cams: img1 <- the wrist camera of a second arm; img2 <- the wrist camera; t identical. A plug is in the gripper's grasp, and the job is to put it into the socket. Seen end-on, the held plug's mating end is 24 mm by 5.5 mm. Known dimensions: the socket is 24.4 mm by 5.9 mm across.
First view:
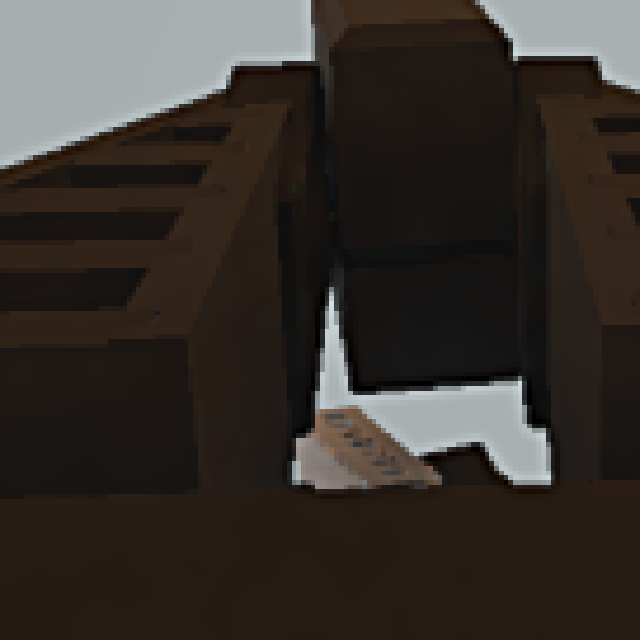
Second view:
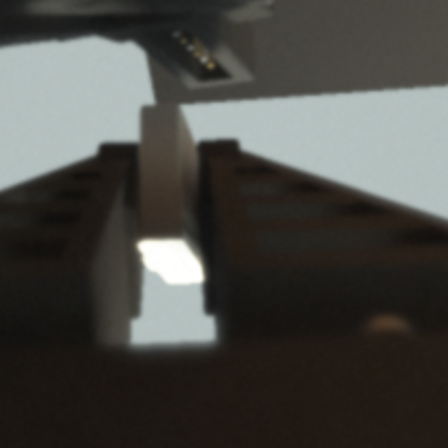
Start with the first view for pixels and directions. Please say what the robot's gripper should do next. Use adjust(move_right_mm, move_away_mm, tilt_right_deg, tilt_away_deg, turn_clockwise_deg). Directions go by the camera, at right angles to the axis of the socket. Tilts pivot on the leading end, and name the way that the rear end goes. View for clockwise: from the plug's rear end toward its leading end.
adjust(4.3, -2.6, -2, 7, -11)

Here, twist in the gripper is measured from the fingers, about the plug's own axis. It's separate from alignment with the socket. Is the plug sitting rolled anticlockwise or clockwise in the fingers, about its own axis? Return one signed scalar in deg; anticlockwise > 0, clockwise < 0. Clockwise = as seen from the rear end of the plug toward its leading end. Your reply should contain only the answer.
8
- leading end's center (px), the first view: [362, 442]
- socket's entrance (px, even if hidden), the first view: [414, 319]
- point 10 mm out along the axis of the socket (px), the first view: [421, 447]
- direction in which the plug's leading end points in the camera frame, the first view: [-0.07, -0.99, -0.13]
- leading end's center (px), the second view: [174, 135]
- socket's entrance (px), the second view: [191, 57]
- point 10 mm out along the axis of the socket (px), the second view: [194, 124]
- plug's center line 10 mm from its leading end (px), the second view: [174, 200]
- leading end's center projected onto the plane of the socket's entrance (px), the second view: [171, 67]
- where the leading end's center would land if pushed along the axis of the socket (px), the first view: [355, 311]
